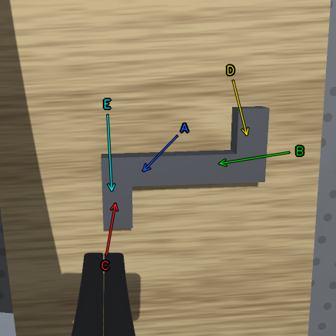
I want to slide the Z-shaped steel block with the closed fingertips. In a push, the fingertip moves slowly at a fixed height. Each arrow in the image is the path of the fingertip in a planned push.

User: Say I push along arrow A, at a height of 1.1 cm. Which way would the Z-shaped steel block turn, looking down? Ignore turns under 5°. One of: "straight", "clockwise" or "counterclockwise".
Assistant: counterclockwise
